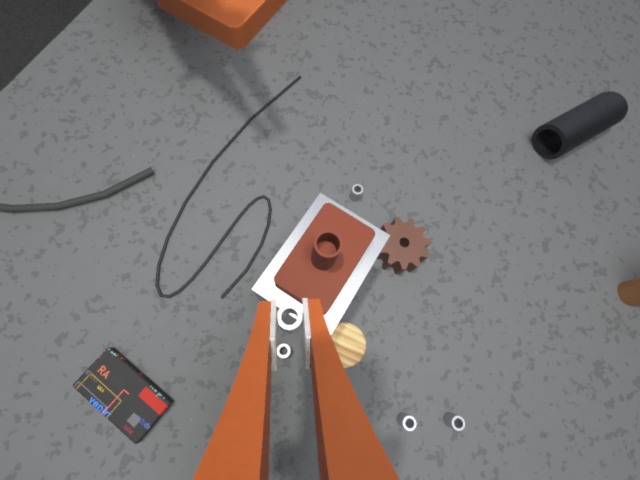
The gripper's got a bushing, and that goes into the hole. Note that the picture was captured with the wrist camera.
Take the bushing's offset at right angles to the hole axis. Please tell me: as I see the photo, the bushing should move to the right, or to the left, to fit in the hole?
To the right

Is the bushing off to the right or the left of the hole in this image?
The left

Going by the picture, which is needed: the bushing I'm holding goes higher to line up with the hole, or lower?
higher

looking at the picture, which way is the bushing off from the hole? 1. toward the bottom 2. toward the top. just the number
1
